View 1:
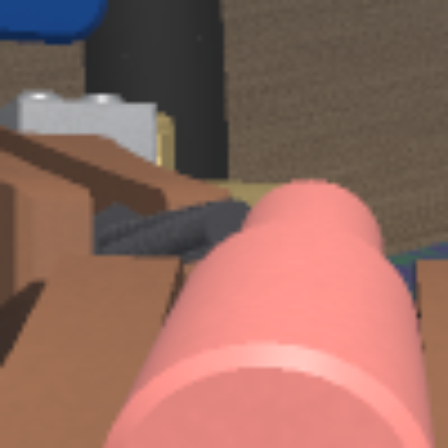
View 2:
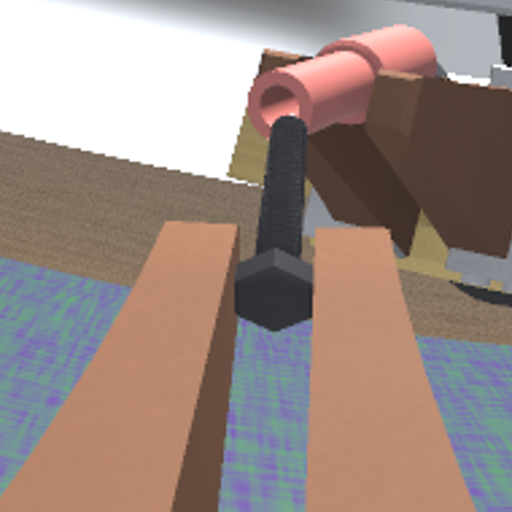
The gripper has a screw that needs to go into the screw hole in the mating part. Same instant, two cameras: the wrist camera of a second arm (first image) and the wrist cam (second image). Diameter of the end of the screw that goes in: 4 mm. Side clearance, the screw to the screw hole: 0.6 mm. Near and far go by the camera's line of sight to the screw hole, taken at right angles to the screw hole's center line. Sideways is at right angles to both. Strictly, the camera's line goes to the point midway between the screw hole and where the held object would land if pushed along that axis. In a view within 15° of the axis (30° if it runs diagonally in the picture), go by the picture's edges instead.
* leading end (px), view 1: (232, 227)
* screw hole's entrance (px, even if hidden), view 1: (310, 250)
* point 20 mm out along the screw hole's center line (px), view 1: (320, 190)
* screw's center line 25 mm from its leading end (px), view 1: (122, 246)
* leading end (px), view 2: (289, 130)
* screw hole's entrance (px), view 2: (278, 107)
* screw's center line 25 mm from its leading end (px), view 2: (275, 278)
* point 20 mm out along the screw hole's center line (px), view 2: (180, 141)
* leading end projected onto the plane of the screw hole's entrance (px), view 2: (319, 117)
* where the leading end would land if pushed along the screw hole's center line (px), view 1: (221, 252)
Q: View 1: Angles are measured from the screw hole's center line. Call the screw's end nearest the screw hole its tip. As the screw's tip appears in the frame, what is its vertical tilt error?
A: Tip tilted up
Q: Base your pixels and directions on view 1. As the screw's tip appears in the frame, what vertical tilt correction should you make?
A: Tip tilted down
